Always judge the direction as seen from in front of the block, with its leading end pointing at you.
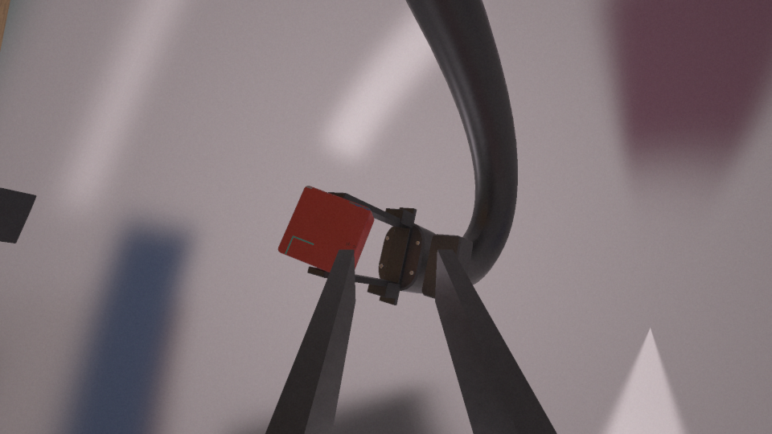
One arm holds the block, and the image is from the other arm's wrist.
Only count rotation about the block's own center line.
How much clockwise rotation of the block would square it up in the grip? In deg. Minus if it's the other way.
-8
